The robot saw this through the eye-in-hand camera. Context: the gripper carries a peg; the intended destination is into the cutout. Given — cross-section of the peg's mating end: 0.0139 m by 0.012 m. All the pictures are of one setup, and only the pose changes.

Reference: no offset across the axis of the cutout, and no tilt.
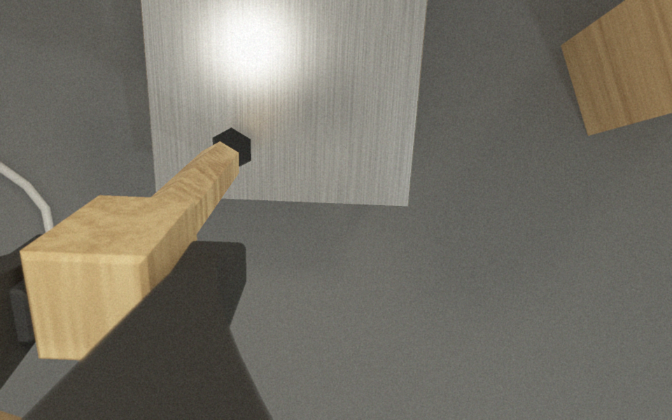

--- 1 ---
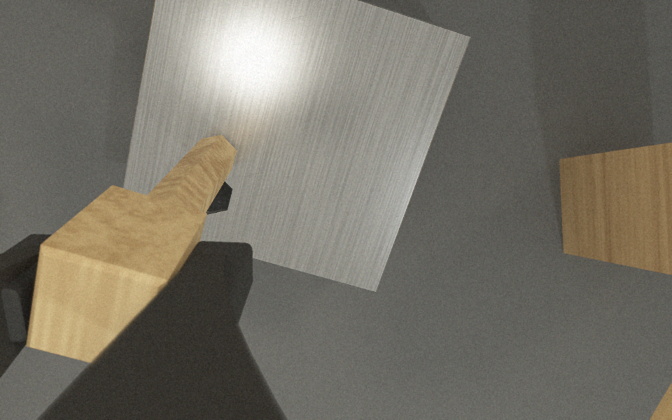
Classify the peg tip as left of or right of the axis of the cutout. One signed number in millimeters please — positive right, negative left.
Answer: +4
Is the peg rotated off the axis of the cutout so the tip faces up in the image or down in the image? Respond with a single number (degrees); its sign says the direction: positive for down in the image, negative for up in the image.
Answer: -2
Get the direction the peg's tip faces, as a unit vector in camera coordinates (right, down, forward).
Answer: [-0.01, -0.37, 0.93]

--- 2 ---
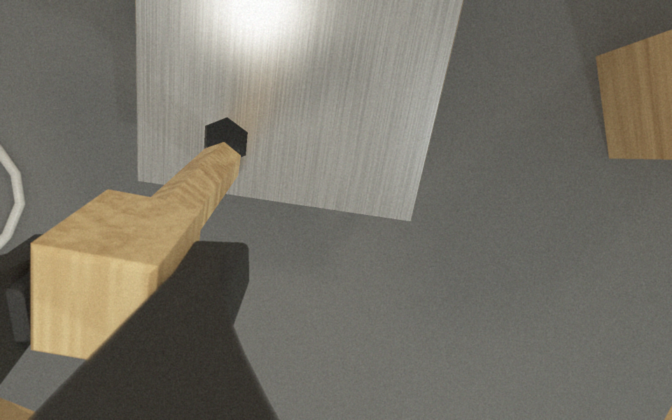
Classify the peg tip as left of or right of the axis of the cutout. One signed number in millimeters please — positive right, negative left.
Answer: -2
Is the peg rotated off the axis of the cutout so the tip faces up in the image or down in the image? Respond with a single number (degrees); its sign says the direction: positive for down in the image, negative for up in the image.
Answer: +6
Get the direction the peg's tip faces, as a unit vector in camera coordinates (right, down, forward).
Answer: [0.01, -0.33, 0.94]

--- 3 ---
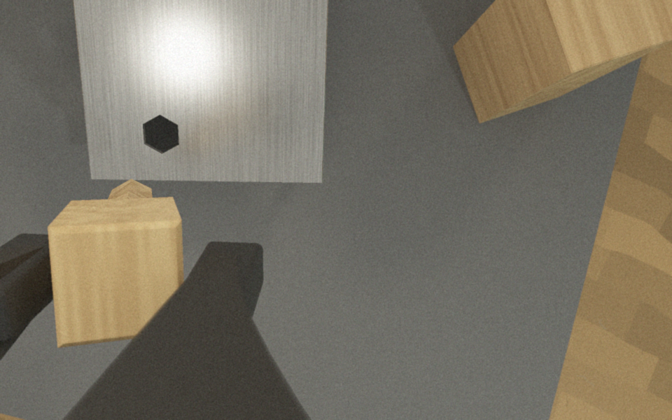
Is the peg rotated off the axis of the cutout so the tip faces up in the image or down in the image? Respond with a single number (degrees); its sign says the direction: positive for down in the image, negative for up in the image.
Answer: +7
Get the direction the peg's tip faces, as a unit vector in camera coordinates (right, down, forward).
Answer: [-0.34, -0.16, 0.93]

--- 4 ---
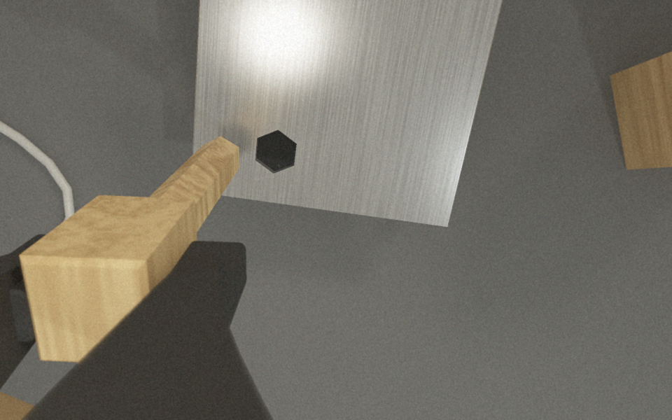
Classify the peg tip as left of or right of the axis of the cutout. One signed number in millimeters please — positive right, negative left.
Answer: -16
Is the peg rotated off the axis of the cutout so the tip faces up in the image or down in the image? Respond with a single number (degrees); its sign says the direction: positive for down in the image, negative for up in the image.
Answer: 0
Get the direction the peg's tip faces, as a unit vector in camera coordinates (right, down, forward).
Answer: [0.01, -0.36, 0.93]

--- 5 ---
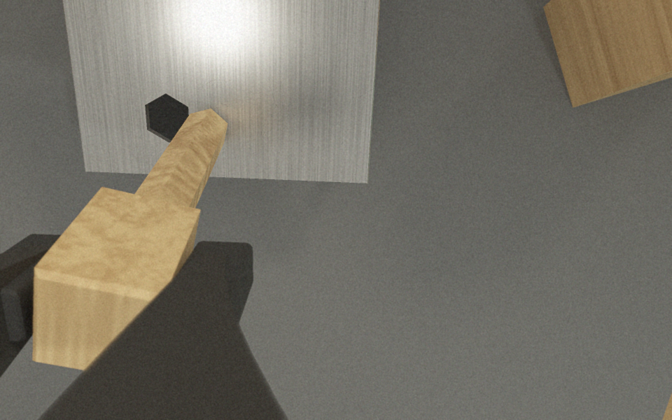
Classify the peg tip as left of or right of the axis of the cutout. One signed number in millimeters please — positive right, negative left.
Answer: +13
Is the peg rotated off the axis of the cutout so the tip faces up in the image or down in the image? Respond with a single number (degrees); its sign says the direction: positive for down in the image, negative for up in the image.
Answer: -8
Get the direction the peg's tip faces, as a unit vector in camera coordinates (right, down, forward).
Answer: [-0.03, -0.48, 0.88]

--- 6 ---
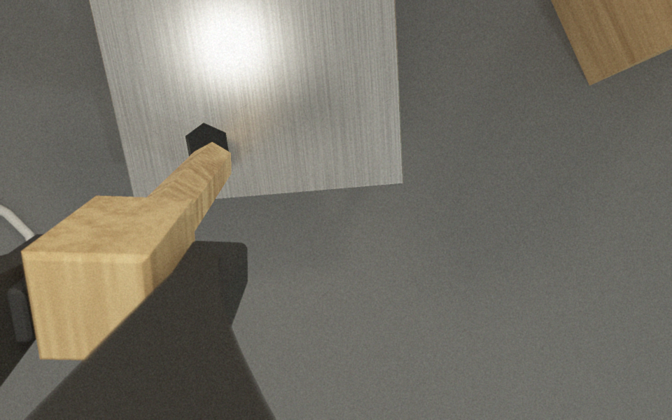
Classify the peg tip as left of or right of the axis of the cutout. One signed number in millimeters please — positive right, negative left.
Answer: +3
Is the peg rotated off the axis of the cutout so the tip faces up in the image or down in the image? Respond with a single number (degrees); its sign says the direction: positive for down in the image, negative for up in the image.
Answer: 0
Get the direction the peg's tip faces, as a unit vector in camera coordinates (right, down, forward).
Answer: [-0.02, -0.33, 0.94]

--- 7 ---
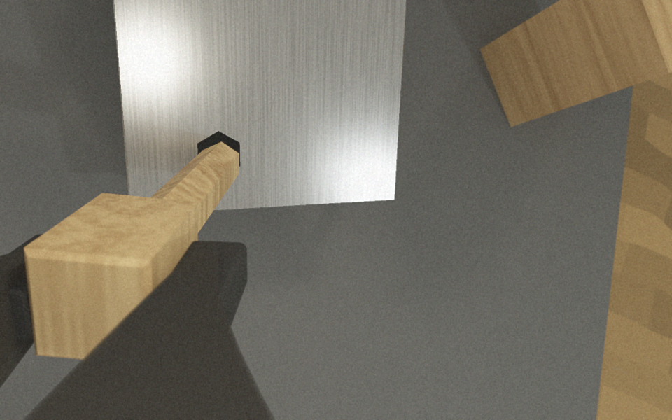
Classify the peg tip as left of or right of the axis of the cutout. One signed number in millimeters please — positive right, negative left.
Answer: 0
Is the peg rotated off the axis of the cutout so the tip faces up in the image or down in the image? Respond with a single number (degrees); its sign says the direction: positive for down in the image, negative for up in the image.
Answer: -3
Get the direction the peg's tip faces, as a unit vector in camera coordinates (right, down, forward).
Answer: [0.01, -0.33, 0.94]
